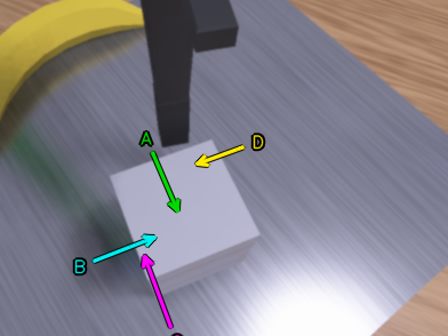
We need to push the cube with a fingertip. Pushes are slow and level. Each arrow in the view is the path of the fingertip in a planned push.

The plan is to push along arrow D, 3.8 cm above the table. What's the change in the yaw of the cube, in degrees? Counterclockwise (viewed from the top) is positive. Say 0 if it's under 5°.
16
